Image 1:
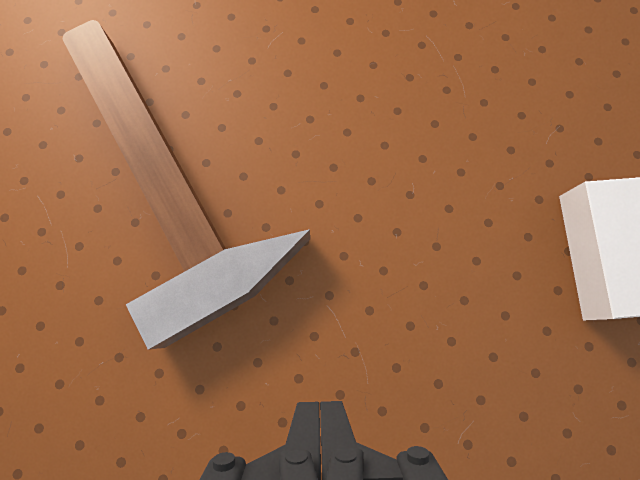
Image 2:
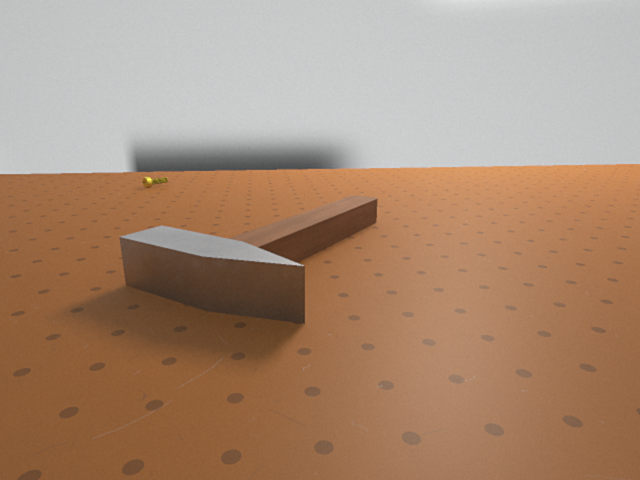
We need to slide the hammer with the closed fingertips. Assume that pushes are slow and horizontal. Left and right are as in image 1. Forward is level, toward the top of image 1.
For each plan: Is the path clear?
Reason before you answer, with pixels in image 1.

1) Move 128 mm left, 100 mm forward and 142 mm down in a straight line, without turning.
Path of the gripper's tip: [320, 434] to [113, 214]
Height above the table: 188 mm to 46 mm
Nothing is in the way.
Answer: Yes
